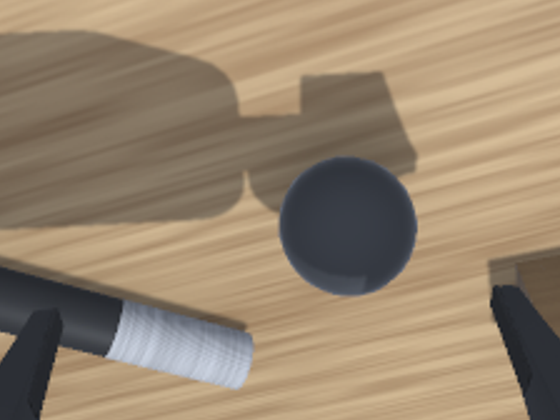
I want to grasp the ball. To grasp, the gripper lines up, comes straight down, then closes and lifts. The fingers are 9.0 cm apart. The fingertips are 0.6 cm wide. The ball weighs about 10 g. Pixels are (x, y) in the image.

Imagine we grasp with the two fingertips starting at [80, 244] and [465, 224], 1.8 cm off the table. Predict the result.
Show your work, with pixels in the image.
Way in: clear.
The fingers overlap it by 1.5 cm from their tips.
Width at the pads: 3.1 cm
Once gripped, the pads press on it about 10° from head-on.
Weight: about 10 g
Center of mass: [347, 224], 0.0 cm horizontally from the middle of where it's gripped
The pads can hold that.
Answer: It's held firmly, and lifts cleanly.
